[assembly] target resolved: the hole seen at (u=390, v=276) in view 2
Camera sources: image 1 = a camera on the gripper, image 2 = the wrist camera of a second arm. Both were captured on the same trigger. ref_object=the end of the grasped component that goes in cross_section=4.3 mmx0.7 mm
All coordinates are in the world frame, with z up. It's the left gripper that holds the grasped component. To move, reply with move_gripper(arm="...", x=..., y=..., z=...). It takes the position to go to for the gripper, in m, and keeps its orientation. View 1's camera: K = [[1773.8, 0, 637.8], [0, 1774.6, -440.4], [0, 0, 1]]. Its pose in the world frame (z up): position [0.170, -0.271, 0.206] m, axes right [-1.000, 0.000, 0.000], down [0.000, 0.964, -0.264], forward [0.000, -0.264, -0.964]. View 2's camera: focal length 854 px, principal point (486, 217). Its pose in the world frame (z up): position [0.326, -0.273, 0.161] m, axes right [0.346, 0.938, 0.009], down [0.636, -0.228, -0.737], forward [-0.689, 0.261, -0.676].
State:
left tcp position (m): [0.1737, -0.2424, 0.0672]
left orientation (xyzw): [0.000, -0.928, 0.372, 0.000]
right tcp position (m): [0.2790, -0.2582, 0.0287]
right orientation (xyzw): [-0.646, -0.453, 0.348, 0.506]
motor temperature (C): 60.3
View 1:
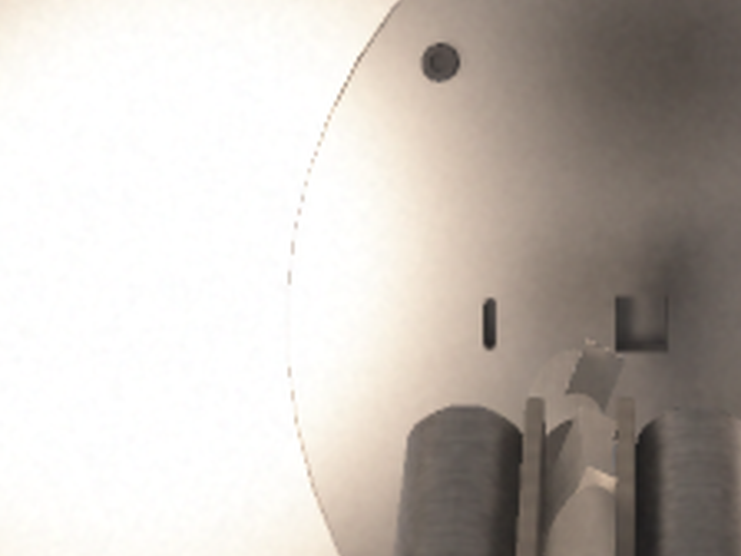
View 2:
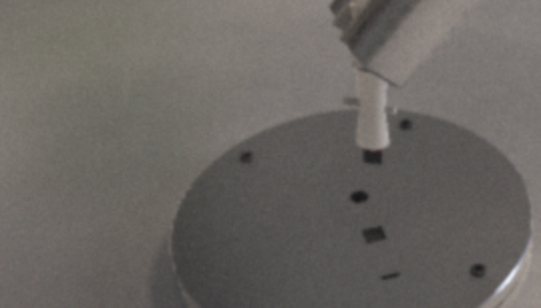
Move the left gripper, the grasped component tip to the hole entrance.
move_gripper(arm="left", x=0.1826, y=-0.2427, z=0.0390)
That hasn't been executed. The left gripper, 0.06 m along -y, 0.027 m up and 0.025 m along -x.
move_gripper(arm="left", x=0.1487, y=-0.3024, z=0.0942)
